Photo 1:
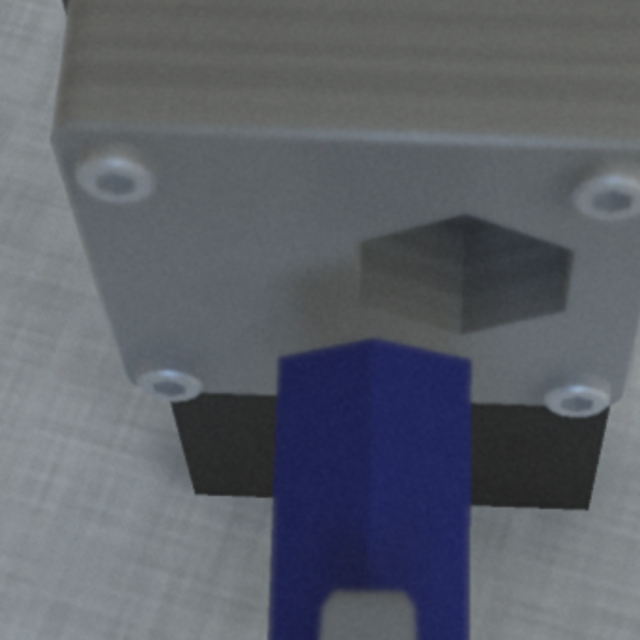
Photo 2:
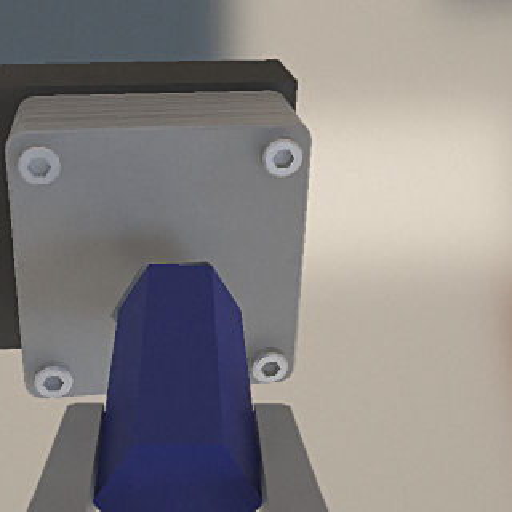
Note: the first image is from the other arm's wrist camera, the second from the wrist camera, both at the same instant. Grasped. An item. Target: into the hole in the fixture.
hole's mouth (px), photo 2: [174, 311]
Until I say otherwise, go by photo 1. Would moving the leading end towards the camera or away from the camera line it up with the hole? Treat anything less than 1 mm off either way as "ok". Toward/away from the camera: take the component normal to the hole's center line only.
ok
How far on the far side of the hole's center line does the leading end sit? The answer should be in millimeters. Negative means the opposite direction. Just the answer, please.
0.4
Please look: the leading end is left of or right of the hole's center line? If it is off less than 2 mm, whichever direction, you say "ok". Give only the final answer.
left
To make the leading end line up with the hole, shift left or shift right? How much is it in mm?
right, 7.7 mm
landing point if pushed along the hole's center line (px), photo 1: [381, 275]
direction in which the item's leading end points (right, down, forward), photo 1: [0.02, -0.96, 0.29]
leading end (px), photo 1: [375, 377]
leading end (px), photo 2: [179, 309]
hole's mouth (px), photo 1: [463, 277]
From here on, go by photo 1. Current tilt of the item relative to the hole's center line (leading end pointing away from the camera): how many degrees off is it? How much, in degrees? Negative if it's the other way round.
-6
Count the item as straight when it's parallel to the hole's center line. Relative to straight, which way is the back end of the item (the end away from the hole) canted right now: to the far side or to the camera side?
Far side
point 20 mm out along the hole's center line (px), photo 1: [455, 472]
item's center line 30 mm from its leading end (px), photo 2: [178, 455]
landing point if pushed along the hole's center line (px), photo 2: [173, 275]
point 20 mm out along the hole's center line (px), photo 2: [186, 386]
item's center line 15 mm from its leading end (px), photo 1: [372, 534]
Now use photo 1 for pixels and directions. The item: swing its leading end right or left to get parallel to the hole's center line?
right
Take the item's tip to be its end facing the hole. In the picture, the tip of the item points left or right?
left
